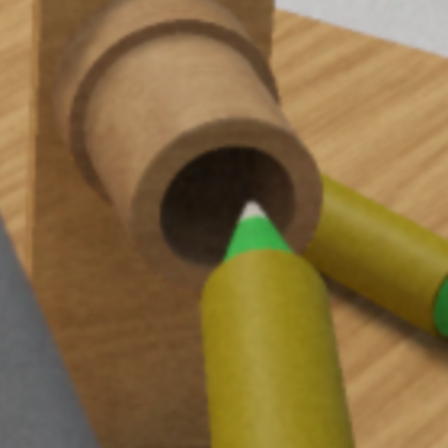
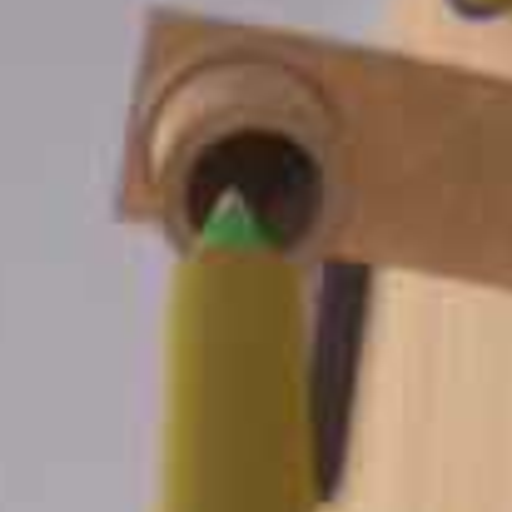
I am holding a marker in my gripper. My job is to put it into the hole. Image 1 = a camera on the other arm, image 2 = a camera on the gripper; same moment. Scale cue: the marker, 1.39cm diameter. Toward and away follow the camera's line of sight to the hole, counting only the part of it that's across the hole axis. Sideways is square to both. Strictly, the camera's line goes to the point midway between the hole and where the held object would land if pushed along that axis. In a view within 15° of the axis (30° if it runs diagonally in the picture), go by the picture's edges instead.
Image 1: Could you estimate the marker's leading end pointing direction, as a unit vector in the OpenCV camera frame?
[0.03, -0.38, 0.92]
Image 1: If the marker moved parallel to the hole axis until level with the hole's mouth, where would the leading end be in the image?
(237, 184)
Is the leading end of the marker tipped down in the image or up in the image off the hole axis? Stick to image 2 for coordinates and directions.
Up
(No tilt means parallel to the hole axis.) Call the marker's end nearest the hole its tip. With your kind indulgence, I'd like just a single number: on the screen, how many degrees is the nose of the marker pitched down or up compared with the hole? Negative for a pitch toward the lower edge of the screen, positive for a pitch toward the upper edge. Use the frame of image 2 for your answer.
+12°
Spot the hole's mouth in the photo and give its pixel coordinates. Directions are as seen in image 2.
(254, 195)
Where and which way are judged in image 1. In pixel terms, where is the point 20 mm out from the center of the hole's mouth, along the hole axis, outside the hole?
(275, 288)
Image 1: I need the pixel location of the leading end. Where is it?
(252, 208)
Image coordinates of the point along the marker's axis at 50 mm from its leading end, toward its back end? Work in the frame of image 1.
(281, 433)
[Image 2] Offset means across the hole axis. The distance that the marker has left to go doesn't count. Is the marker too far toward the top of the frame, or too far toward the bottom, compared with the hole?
Too far toward the top
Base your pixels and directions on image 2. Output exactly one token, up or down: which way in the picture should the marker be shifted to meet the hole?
down
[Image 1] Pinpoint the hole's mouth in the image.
(228, 209)
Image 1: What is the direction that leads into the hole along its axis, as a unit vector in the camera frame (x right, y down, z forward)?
[-0.19, -0.38, 0.90]
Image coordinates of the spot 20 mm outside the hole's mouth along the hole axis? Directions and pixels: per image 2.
(265, 241)
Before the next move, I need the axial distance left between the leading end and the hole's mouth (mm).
6.3 mm
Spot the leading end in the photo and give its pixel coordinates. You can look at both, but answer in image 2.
(231, 196)
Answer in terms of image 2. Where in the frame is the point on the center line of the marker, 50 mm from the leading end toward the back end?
(232, 451)
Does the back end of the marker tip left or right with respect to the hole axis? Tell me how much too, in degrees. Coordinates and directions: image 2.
Left, 2°
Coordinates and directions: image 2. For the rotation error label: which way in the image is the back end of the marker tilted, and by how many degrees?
Left, 2°
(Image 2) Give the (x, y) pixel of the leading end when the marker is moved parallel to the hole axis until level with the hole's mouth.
(229, 183)
